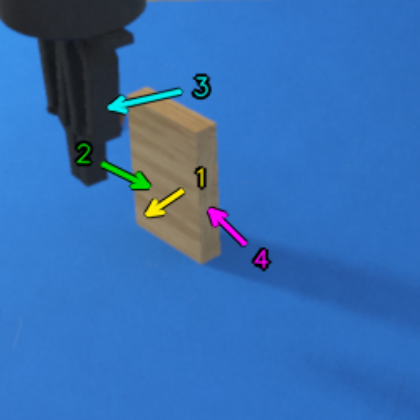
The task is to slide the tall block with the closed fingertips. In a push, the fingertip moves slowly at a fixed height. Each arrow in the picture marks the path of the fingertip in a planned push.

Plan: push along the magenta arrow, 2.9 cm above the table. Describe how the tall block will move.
It slides, and turns counterclockwise by about 5° (seen from above).
